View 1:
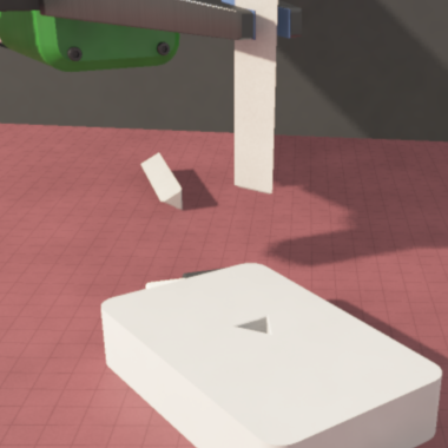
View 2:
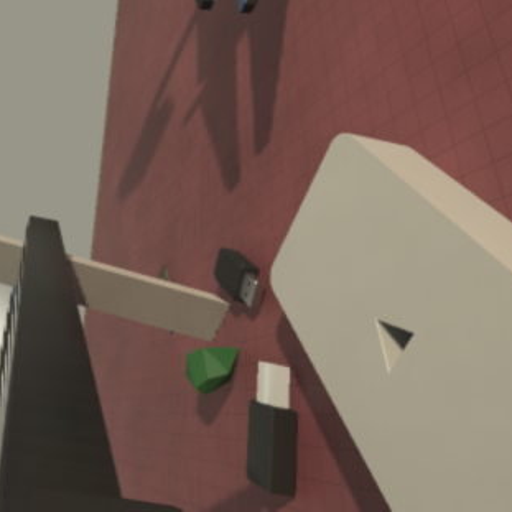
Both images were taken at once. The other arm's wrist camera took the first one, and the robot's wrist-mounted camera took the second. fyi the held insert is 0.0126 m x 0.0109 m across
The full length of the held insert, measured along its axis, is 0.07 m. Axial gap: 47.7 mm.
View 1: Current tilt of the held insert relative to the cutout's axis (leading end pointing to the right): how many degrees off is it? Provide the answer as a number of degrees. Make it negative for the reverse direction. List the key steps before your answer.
Leading end at (258, 187)
50 mm back along its center line: (261, 20)
If it were straight, that would be at (257, 17)
The difference has a component of 3.8 px to the right
At about 3.61 px/mm, that's 3.8 / 3.61 = 1.1 mm
Its rear end leans asin(1.1 / 50) = 1° that way, so its leading end points to the left
=> -1
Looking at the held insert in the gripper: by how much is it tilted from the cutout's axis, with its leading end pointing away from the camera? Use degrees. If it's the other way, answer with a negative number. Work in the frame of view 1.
5
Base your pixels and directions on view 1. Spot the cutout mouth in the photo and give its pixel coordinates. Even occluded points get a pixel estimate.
(257, 325)
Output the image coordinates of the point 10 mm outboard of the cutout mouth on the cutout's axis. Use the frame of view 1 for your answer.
(257, 298)
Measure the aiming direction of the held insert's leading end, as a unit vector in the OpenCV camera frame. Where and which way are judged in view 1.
[-0.09, 0.85, 0.52]
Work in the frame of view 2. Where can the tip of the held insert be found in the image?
(220, 313)
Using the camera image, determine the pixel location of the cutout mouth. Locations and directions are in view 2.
(392, 341)
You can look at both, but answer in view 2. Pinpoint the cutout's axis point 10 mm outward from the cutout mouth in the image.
(357, 334)
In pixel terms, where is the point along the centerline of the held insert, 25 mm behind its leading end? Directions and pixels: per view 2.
(126, 287)
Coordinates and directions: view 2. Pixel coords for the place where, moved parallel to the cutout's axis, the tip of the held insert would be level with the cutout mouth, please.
(391, 345)
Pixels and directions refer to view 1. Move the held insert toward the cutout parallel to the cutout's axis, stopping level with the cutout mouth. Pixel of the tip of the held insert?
(258, 323)
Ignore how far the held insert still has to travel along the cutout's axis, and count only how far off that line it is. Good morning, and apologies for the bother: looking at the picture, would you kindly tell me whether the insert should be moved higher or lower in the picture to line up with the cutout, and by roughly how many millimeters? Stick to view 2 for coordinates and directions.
Higher, by 1.2 mm
